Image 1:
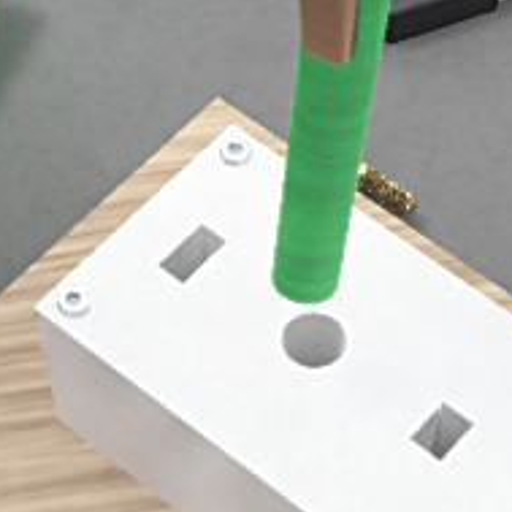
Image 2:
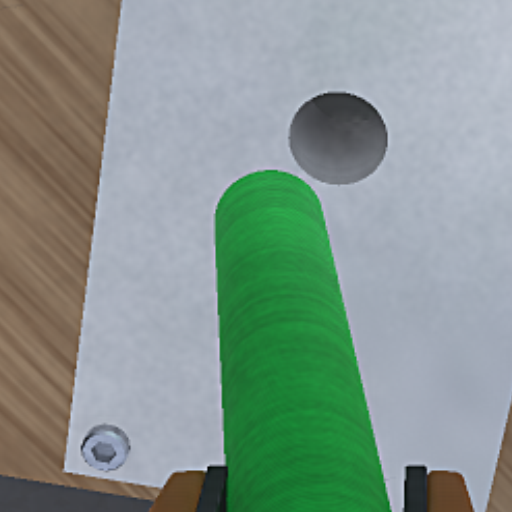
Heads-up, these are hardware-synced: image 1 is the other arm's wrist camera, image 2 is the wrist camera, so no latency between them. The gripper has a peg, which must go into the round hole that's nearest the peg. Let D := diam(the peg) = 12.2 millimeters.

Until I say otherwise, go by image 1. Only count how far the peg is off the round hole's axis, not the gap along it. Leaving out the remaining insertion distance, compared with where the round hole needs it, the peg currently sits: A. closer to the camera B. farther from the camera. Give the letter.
A
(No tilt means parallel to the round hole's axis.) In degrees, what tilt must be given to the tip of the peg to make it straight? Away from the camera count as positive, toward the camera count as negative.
+9°
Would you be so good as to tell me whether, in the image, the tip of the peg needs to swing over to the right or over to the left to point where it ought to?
It needs to swing 3° over to the right.
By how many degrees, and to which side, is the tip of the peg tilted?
3° to the left
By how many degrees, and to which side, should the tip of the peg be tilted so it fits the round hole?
3° to the right
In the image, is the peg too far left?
Yes
